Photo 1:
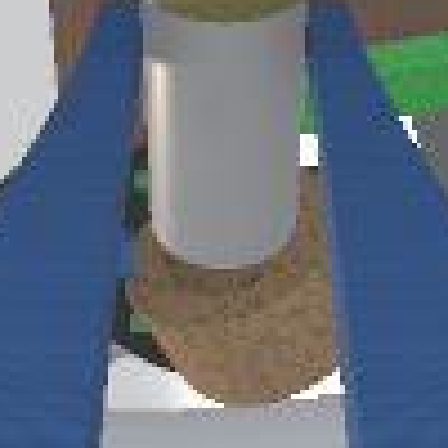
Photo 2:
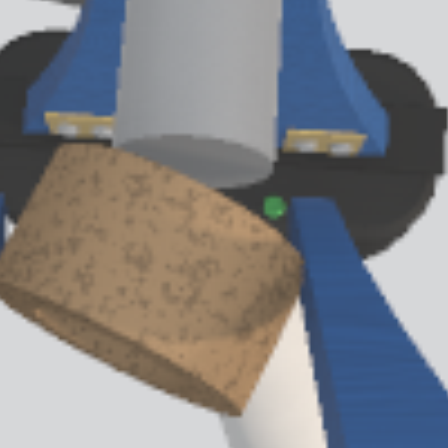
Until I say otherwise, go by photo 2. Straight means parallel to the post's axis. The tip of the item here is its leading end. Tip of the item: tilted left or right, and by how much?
Right by 22°

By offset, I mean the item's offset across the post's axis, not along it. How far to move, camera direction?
3.2 mm away from the camera.

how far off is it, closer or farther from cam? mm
closer, 3.2 mm

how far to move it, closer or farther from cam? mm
farther, 3.2 mm
